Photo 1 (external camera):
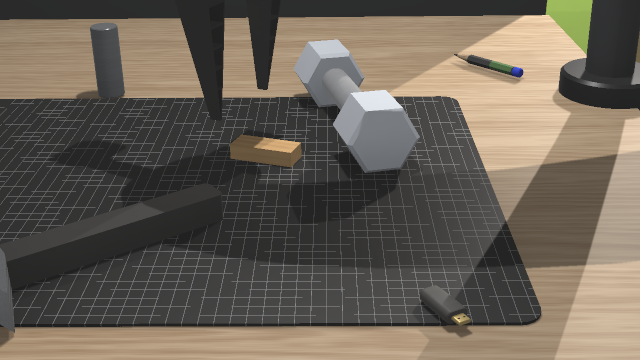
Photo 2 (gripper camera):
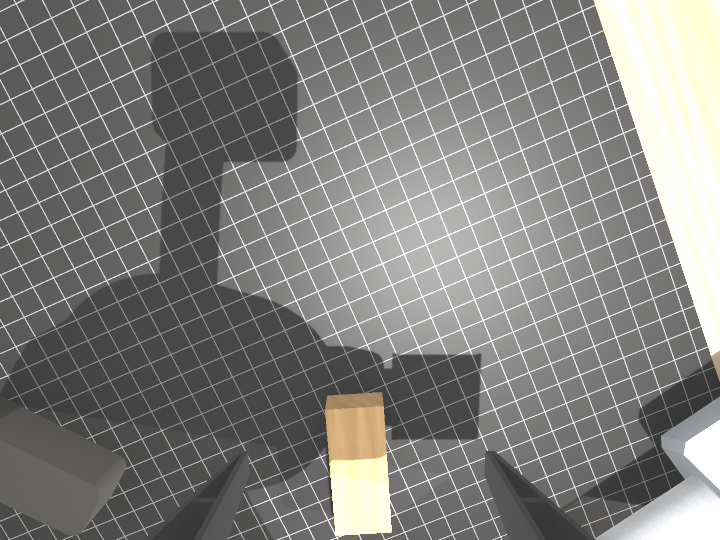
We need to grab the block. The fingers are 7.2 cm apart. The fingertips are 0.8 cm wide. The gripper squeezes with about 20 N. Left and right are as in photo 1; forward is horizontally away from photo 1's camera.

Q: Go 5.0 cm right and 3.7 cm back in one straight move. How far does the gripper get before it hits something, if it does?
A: All the way
